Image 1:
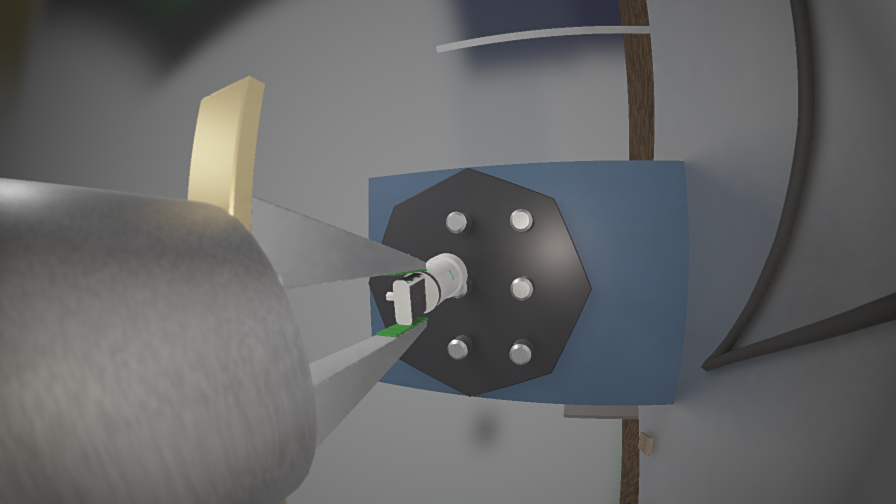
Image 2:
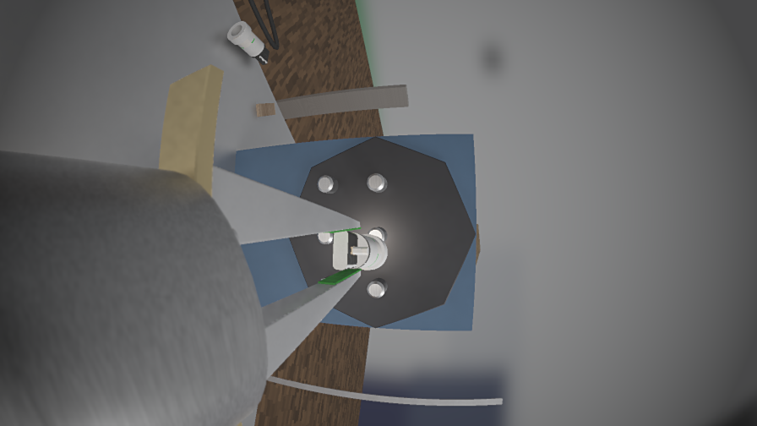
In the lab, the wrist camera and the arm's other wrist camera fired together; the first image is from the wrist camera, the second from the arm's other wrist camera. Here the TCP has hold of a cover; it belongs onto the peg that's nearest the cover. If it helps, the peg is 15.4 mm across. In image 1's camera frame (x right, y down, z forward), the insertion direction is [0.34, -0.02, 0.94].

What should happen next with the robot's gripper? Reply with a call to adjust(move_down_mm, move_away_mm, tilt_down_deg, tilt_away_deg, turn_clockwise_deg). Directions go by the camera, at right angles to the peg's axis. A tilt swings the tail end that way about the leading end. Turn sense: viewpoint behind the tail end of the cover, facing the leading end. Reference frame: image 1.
adjust(10.9, 3.5, -8, -1, 0)
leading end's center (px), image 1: (447, 273)
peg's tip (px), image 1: (455, 288)
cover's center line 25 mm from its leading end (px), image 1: (434, 282)
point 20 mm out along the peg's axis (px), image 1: (445, 291)
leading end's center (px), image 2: (370, 252)
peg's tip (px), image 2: (375, 236)
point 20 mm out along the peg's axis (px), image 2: (369, 238)
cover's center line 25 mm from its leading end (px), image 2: (361, 251)
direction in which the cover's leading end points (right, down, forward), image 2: [0.22, 0.15, 0.96]
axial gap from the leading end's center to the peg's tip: 16.9 mm
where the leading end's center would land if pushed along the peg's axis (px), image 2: (375, 250)
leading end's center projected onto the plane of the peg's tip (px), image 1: (455, 271)
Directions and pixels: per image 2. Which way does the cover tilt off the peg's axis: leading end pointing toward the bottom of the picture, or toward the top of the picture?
down
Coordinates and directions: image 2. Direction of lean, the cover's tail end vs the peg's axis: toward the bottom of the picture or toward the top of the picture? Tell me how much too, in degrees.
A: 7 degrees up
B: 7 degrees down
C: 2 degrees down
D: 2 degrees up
A
